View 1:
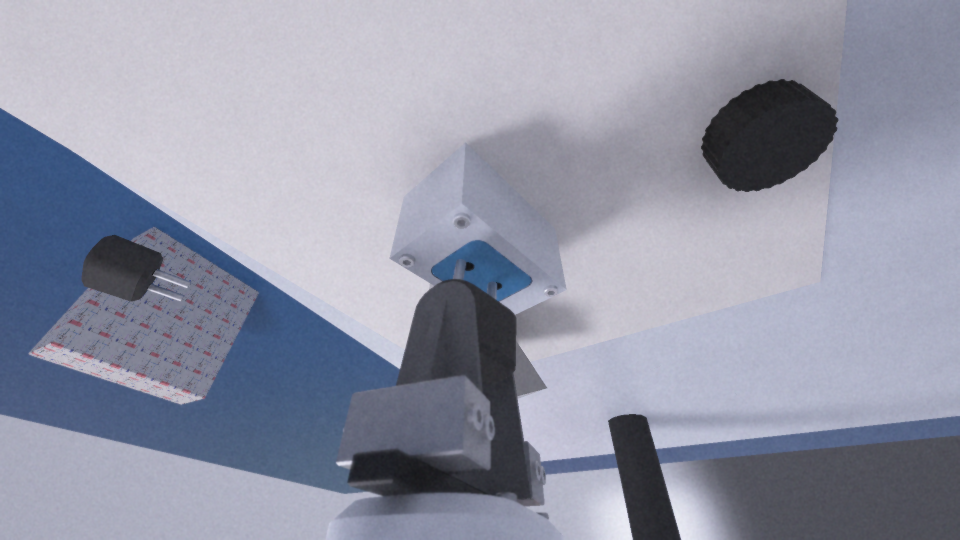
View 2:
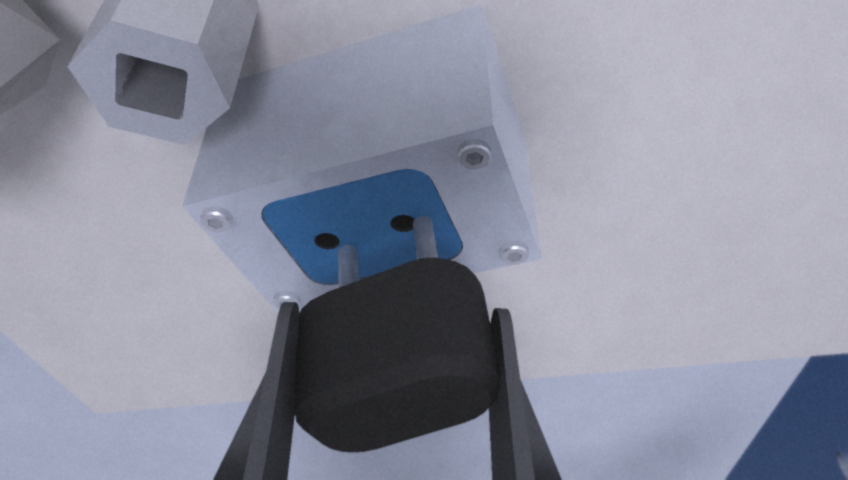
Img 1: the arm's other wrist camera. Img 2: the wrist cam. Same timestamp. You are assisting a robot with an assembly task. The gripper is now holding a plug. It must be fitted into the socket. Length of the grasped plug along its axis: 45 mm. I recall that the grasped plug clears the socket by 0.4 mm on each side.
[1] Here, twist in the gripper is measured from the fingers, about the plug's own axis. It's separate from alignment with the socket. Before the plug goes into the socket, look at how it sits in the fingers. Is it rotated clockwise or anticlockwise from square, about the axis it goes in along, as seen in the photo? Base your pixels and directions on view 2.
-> It's rotated anticlockwise from square.
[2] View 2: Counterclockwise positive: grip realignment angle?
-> -27°
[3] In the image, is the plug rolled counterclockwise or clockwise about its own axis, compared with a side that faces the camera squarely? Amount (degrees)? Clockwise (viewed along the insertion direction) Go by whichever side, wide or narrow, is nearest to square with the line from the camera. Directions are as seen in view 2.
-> Counterclockwise, 23 degrees
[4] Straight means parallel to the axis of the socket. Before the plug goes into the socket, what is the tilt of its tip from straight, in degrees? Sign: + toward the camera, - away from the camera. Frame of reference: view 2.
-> -3°
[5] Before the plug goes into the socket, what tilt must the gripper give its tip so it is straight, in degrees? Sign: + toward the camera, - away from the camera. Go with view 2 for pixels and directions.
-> +3°
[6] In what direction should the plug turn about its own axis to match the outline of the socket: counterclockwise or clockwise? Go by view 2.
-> Clockwise
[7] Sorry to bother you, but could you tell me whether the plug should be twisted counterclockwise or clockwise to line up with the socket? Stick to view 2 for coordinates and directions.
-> Clockwise
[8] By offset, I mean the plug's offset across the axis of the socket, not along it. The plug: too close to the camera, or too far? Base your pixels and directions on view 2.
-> Too close
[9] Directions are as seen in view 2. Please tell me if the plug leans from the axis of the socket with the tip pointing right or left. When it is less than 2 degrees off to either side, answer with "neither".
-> Left
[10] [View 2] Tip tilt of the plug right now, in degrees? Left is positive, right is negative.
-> +6°
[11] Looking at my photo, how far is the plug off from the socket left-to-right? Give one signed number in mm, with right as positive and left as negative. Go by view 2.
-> +4.6 mm
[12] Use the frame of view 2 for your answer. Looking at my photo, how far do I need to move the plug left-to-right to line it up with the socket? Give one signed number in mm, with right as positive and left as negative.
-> -4.6 mm
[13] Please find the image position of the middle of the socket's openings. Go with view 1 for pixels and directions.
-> [482, 276]
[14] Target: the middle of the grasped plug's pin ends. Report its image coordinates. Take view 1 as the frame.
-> [477, 273]
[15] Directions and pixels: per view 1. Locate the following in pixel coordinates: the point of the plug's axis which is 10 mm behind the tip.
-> [475, 289]
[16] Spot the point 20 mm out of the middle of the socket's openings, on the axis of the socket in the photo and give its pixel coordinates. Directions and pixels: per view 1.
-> [482, 313]
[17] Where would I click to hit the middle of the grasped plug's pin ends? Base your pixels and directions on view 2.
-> [384, 235]
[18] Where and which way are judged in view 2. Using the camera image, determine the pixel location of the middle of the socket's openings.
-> [364, 232]
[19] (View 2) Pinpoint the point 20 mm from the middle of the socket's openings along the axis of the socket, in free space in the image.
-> [359, 304]
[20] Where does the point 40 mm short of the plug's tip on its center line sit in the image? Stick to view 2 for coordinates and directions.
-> [397, 390]
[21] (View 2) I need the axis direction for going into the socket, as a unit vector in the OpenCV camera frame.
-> [0.01, -0.76, 0.66]
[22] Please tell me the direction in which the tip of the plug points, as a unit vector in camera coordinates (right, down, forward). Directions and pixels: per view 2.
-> [-0.10, -0.72, 0.68]
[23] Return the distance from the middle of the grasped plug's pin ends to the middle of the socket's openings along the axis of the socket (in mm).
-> 1.4 mm
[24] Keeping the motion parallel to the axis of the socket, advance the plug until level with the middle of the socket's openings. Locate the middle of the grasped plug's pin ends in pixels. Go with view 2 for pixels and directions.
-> [384, 231]
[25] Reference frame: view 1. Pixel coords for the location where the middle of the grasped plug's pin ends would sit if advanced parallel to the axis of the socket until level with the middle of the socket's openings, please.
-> [477, 270]
